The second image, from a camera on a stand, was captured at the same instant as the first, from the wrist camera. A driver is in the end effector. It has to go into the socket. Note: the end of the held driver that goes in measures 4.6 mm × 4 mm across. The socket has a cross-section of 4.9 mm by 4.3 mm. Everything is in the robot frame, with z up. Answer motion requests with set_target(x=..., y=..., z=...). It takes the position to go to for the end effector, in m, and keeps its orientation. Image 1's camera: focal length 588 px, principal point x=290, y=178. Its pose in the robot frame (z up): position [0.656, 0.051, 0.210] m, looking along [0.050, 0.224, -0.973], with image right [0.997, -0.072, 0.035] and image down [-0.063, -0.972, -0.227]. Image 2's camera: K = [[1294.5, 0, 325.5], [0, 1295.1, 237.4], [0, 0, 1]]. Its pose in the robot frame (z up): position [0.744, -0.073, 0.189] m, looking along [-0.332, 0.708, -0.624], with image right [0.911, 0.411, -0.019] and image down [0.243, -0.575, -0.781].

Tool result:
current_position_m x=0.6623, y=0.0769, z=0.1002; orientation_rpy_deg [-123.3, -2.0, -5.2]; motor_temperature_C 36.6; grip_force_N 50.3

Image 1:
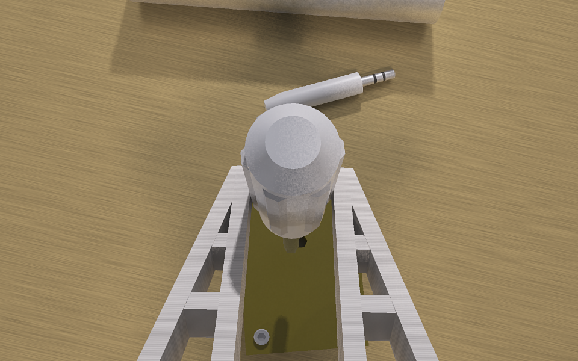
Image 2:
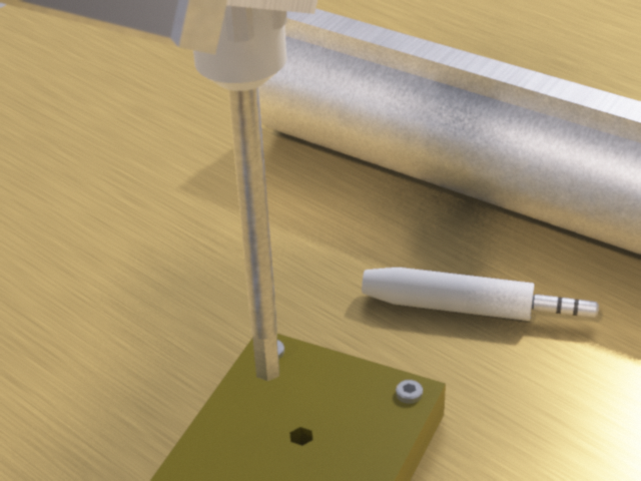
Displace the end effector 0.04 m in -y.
set_target(x=0.6623, y=0.0369, z=0.1002)
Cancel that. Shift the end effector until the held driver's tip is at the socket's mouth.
set_target(x=0.6664, y=0.0807, z=0.0820)
